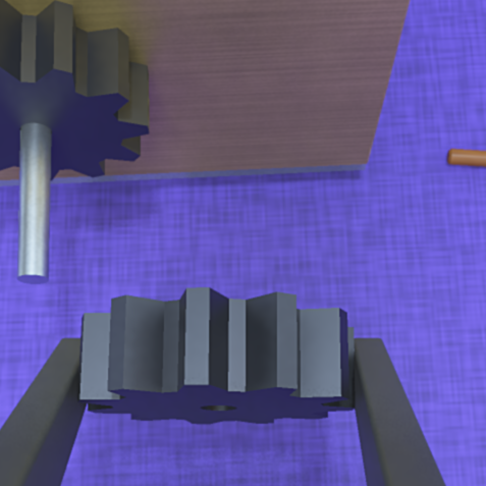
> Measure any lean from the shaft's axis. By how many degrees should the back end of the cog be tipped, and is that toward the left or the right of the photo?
2°, toward the right.
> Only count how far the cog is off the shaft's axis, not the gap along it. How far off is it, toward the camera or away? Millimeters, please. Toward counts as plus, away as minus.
+25.0 mm
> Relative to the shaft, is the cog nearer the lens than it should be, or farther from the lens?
Nearer
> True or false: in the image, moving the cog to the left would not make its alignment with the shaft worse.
True
